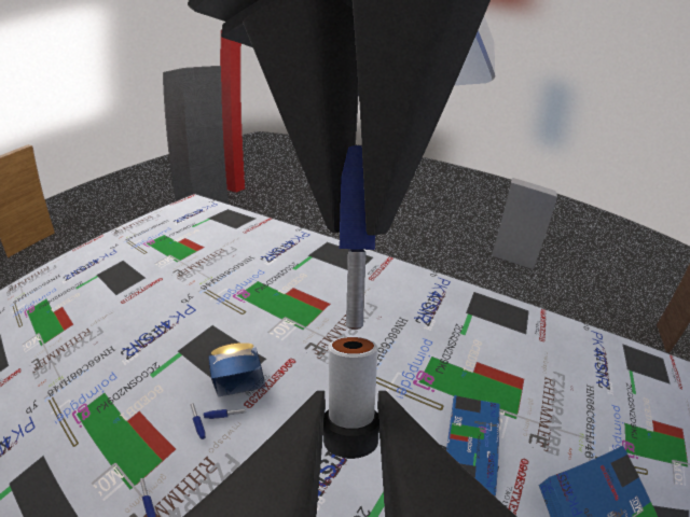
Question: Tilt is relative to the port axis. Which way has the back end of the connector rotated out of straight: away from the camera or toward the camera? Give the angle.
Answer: Away from the camera, 6°

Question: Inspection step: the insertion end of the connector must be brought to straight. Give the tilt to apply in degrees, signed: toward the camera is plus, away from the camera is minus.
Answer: -6°

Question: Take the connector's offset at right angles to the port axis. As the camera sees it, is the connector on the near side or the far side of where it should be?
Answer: the far side

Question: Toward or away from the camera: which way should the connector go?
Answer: Toward the camera

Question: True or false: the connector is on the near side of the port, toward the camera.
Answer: False
